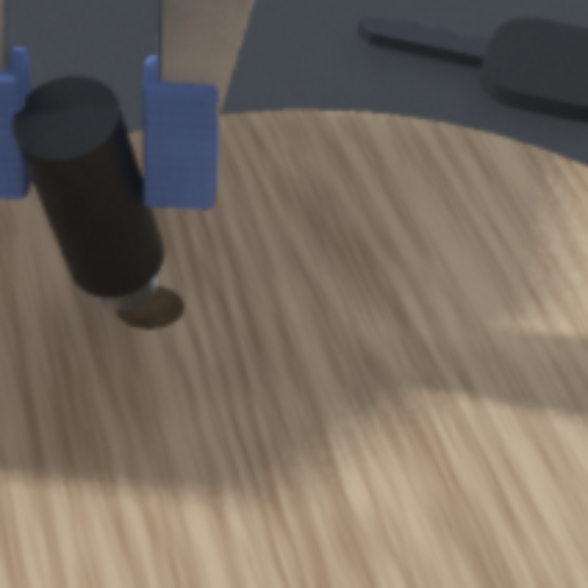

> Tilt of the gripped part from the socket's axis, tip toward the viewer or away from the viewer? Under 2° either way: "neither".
away
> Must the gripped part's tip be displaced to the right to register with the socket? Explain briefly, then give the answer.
Tip at (127, 286), socket at (149, 306)
Gap along the axis ≈ 1.4 mm
Pushed straight in, it lands at (127, 294)
Its miss has a component of 22.8 px to the left
Scale that way ≈ 7.66 px/mm
Offset = 22.8 / 7.66 = 3.0 mm
=> yes
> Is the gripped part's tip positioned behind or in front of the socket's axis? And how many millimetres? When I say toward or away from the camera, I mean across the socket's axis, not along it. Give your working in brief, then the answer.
Tip at (127, 286), socket at (149, 306)
Gap along the axis ≈ 1.4 mm
Pushed straight in, it lands at (127, 294)
Its miss has a component of 12.3 px away from the viewer
Scale that way ≈ 4.9 px/mm
Offset = 12.3 / 4.9 = 2.5 mm
=> behind, 2.5 mm
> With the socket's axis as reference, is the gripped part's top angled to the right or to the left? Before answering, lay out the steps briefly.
Tip at (127, 286)
30 mm back along its center line: (75, 143)
If it were straight, that would be at (125, 96)
The difference has a component of 49.5 px to the left
At about 8.44 px/mm, that's 49.5 / 8.44 = 5.9 mm
Its top leans asin(5.9 / 30) = 11° that way, so its tip points to the right
=> left
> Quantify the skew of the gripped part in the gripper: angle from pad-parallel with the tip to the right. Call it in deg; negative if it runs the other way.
10
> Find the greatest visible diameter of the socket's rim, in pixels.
69 px
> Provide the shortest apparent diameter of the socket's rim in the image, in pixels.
44 px
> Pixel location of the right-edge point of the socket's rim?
(184, 306)
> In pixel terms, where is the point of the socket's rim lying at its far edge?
(149, 284)
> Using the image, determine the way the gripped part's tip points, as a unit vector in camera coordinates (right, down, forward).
[0.09, 0.60, 0.80]
